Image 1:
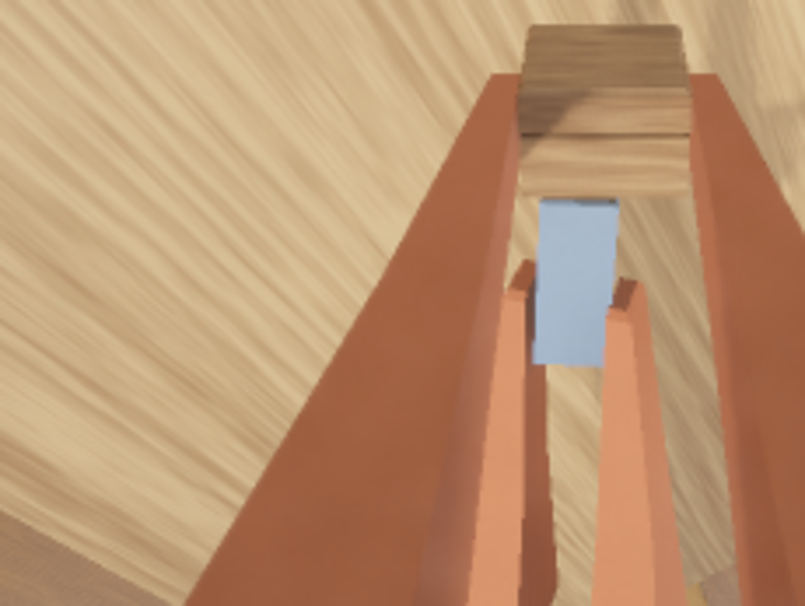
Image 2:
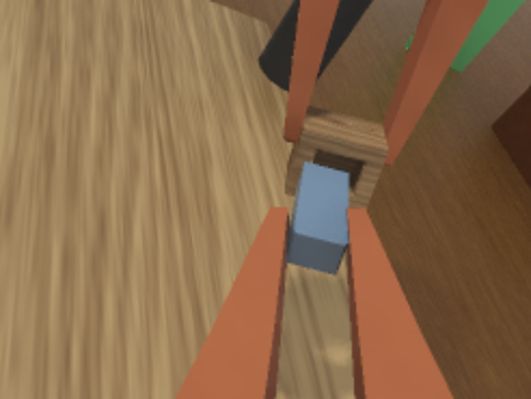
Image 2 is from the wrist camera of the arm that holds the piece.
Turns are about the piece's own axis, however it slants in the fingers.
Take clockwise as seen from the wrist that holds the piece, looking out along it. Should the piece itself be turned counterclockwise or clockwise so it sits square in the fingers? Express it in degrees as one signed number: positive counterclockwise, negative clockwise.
15
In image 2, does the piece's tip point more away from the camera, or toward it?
Away
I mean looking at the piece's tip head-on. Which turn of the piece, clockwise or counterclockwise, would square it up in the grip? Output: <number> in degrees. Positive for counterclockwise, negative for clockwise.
-15
